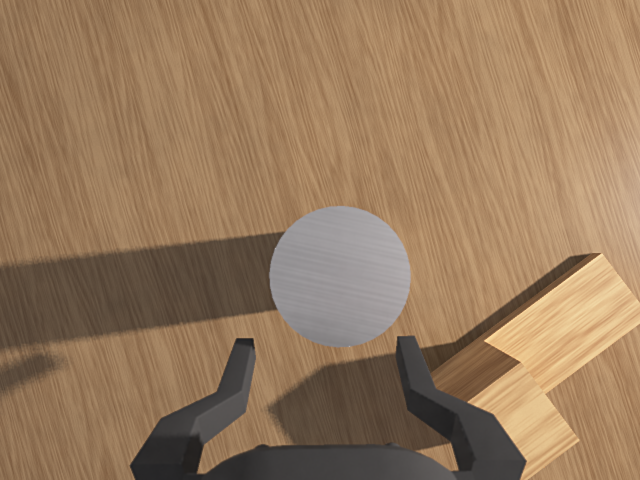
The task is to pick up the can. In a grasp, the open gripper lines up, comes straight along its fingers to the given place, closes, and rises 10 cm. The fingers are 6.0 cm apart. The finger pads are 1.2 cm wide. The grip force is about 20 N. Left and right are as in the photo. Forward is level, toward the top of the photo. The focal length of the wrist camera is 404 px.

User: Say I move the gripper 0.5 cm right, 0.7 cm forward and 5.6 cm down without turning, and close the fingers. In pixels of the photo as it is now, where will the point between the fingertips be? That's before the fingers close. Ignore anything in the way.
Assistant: (334, 311)

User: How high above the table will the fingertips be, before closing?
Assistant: 5.7 cm

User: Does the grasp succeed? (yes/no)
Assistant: no

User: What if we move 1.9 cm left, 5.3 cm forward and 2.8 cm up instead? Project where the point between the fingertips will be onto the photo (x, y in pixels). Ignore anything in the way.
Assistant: (271, 217)

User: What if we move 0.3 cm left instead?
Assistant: (318, 347)

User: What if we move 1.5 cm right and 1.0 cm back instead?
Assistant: (361, 370)

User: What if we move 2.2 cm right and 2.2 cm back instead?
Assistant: (377, 398)

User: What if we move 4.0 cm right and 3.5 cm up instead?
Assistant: (444, 372)

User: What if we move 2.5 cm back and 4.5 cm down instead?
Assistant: (325, 373)

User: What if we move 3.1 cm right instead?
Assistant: (399, 347)

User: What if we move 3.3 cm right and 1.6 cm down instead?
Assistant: (395, 339)
